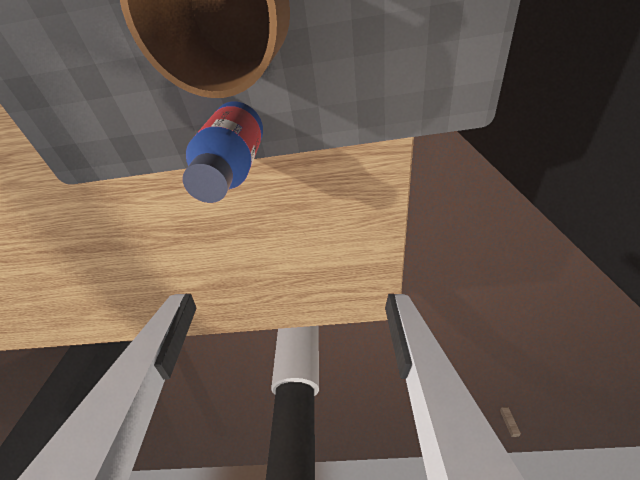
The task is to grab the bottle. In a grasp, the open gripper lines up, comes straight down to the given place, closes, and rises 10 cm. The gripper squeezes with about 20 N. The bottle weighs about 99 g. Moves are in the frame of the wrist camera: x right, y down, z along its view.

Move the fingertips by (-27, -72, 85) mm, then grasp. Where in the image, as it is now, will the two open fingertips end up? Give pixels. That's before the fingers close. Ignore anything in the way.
(206, 172) and (320, 172)

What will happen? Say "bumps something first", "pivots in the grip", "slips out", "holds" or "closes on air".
bumps something first
